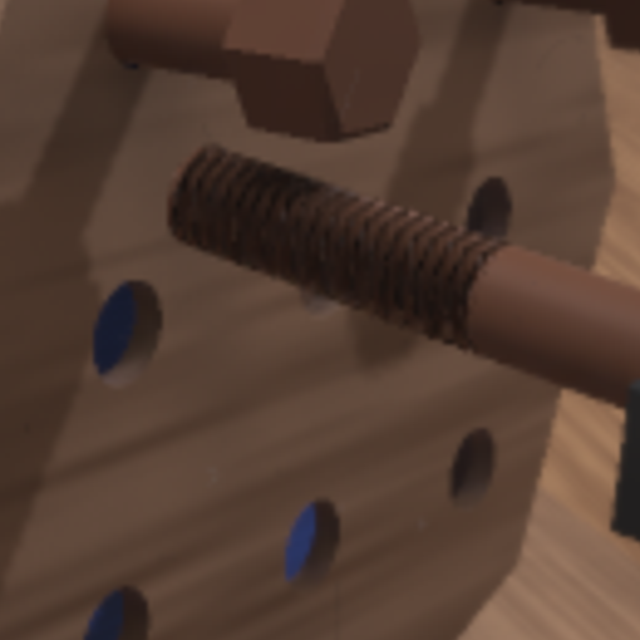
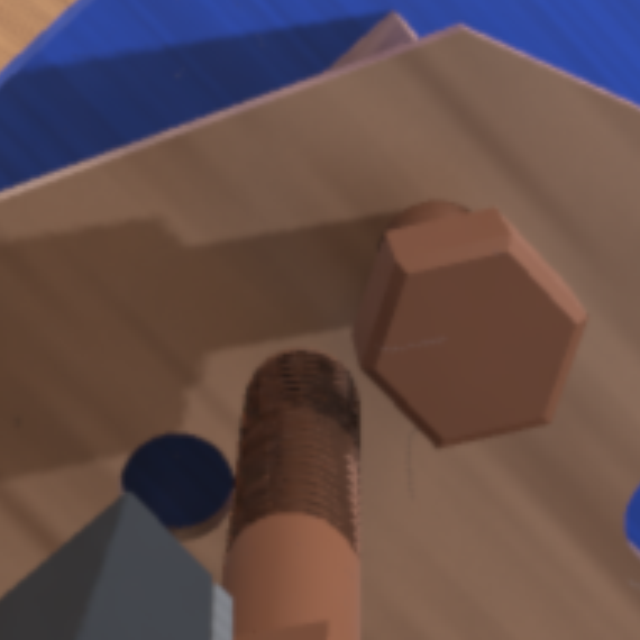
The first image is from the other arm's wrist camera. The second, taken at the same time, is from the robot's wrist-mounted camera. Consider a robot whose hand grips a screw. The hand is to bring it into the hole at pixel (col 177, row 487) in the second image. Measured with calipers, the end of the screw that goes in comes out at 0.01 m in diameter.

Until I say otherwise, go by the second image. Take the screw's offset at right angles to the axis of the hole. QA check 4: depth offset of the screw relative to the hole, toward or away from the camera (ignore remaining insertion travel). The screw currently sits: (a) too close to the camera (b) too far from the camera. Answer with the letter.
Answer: a
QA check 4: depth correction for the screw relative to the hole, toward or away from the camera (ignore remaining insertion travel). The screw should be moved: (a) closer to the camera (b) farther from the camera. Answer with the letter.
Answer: b
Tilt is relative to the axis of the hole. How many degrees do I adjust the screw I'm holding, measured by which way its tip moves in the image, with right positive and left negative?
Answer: -5°
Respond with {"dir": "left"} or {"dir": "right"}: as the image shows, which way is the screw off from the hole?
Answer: {"dir": "right"}
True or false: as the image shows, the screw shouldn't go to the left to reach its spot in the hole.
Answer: False
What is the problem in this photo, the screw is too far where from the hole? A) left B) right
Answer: B
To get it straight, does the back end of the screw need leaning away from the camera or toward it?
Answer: Toward the camera
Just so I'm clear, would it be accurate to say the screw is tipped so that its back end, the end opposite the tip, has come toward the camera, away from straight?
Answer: No
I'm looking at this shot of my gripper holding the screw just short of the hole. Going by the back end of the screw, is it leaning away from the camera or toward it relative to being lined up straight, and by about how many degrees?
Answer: Away from the camera, 4°
